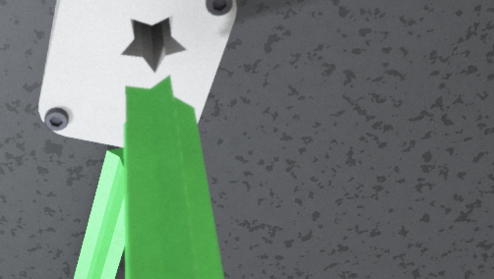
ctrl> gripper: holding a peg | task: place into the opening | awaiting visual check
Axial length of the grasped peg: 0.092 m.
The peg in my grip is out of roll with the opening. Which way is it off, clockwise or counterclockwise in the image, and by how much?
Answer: Counterclockwise, by 11°.
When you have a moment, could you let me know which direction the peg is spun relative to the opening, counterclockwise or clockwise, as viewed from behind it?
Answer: Counterclockwise
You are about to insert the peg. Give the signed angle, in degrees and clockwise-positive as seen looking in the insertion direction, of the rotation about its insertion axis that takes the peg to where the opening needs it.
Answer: +11°
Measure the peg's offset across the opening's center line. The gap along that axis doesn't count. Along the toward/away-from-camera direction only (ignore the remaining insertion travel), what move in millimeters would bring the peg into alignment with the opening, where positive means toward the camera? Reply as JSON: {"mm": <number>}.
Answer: {"mm": 1.9}
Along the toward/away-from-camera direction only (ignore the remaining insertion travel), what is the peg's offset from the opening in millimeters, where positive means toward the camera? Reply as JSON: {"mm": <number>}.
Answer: {"mm": -1.9}
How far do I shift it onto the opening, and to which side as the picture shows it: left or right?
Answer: 0.6 mm to the right
